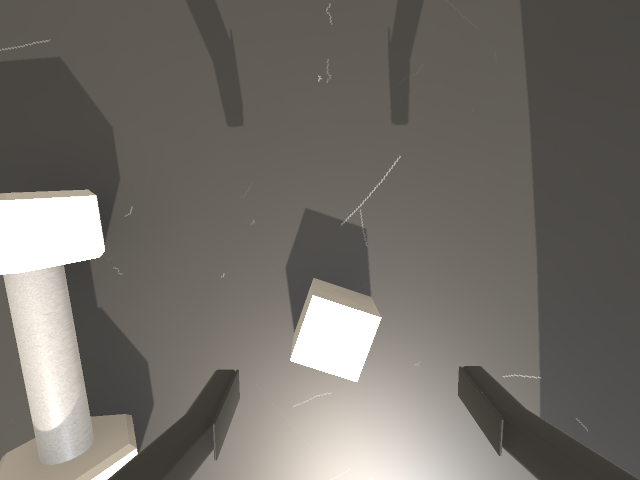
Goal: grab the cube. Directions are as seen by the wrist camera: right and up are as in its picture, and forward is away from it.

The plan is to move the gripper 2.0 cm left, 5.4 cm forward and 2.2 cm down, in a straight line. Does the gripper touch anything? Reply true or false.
false

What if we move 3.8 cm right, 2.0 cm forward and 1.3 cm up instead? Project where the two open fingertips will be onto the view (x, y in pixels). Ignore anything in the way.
(345, 332) and (534, 330)

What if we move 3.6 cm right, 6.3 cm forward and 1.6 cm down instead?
(335, 367) and (482, 365)

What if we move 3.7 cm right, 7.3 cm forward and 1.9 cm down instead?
(336, 366) and (476, 364)

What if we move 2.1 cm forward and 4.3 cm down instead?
(250, 470) and (438, 467)

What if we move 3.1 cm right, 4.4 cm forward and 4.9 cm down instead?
(327, 452) and (490, 450)

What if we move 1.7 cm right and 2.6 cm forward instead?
(292, 359) and (475, 357)

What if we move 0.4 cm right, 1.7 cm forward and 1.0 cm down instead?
(258, 393) and (452, 390)
